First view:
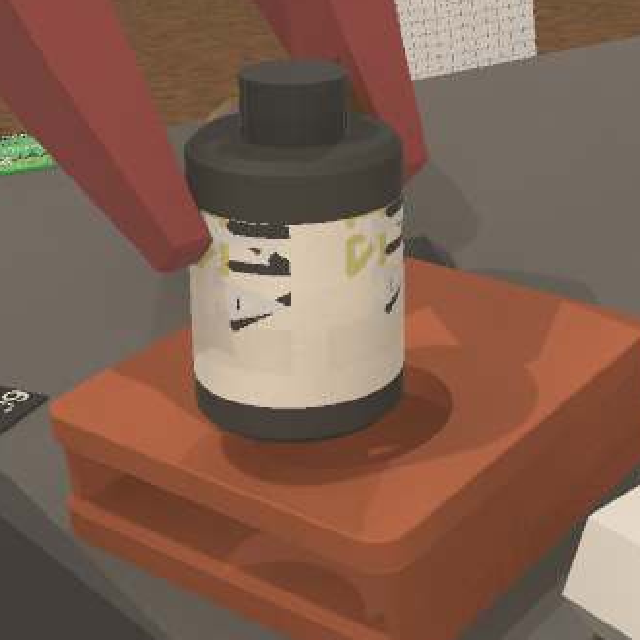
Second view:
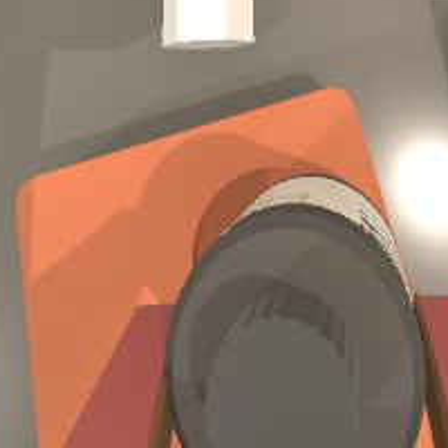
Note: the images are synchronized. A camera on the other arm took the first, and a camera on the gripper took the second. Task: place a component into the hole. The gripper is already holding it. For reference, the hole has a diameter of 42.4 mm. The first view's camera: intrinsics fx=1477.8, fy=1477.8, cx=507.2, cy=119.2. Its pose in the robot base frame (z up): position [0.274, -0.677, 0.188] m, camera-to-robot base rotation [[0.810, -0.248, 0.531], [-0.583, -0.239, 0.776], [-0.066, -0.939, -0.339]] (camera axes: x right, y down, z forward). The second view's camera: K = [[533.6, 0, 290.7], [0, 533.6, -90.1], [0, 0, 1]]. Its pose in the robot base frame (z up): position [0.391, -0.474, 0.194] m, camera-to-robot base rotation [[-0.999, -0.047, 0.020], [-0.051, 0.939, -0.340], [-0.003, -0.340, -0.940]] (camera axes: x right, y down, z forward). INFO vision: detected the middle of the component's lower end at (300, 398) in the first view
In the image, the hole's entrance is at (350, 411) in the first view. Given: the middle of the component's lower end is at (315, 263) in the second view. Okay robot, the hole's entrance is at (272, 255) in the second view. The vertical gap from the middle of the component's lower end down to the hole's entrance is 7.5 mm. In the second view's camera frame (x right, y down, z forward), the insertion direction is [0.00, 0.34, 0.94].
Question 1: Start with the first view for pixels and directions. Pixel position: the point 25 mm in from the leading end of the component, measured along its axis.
(298, 282)
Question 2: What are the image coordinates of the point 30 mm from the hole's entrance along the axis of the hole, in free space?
(335, 280)
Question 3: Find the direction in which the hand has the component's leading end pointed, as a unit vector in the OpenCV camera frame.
[-0.02, 0.96, 0.27]
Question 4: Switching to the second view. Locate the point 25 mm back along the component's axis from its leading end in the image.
(306, 298)
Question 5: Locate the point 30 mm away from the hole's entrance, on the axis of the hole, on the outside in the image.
(267, 293)
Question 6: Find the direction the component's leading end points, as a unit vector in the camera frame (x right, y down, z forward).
[0.11, 0.33, 0.94]
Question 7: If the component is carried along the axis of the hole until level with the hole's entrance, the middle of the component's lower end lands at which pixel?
(314, 255)
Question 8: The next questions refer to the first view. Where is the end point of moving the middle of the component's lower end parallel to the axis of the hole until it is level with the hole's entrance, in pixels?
(305, 431)
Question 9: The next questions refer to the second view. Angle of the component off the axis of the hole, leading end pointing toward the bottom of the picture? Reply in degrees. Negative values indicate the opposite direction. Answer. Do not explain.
0
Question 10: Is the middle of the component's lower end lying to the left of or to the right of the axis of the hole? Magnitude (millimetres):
10.9 mm right
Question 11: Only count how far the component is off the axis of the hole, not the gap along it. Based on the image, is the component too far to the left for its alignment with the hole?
No
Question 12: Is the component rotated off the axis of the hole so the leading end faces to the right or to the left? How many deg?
6° right
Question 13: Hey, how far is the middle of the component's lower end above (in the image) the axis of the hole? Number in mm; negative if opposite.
0.0
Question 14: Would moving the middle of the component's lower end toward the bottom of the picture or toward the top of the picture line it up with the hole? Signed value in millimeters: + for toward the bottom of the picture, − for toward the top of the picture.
0.0
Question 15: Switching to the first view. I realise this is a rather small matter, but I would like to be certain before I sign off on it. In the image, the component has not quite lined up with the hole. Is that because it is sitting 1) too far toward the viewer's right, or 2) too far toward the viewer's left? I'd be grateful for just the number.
2
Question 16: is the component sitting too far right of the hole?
no
